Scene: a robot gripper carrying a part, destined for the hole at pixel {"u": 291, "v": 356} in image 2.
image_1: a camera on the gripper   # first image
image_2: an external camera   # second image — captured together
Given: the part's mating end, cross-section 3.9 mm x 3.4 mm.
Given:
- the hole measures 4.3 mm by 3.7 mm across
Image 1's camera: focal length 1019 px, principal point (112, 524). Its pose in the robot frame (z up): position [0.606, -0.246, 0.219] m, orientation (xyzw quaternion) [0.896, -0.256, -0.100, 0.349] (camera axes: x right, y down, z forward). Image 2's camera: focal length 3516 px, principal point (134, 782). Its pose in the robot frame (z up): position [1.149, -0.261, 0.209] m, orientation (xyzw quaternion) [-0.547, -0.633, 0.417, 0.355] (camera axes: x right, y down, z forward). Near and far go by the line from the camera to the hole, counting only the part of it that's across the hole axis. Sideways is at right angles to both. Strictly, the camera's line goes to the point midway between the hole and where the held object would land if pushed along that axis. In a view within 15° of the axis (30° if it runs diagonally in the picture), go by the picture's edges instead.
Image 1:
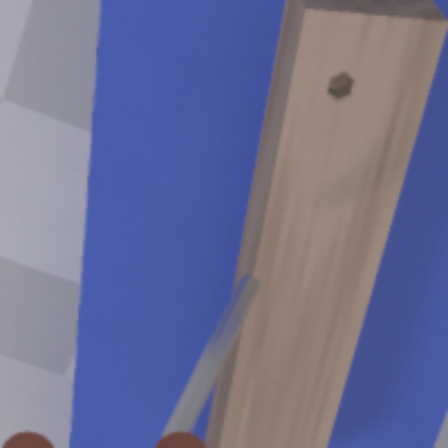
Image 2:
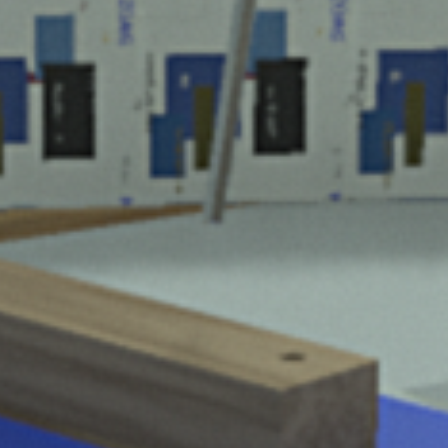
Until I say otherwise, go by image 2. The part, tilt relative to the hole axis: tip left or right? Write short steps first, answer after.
Tip at (212, 223)
30 mm back along its center line: (239, 44)
If it were straight, that would be at (212, 44)
The difference has a component of 25.7 px right
At about 6.07 px/mm, that's 25.7 / 6.07 = 4.2 mm
Its back end leans asin(4.2 / 30) = 8° that way, so its tip points left
Final answer: Left

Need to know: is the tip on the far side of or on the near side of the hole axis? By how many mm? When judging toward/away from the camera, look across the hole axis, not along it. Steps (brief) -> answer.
Image 2: tip at (212, 223), hole at (291, 356)
Image 1: tip at (250, 283), hole at (341, 87)
Let g be the gap along the axis, d the offset away from image 2's camera, and s the offset to the right in image 2
s ≈ -13.2 mm
In image 2 it looks 22.1 mm out along the axis: 0.96 g + 0.29 d = 22.1
In image 1 it looks -26.8 mm across the axis (right is positive): -0.99 d - 0.11 s = -26.8
Solving: g = 14.4 mm, d = 28.5 mm
Final answer: Far side, 28.5 mm

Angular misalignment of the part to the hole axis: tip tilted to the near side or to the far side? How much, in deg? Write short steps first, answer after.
If it were straight, the part would be seen about 76° from end-on
It's seen about 96° from end-on
Its back end leans 96 - 76 = 20° to the far side, so its tip points to the near side
Final answer: Near side, 20 degrees

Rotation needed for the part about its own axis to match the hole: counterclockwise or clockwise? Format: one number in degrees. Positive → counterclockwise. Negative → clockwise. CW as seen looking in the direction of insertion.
-5
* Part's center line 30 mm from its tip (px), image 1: (197, 391)
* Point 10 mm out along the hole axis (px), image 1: (352, 109)
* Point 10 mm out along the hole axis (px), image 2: (292, 296)
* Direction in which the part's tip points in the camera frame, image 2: [-0.15, 0.99, 0.06]
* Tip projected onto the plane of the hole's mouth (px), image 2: (212, 307)
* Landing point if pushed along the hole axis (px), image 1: (242, 243)
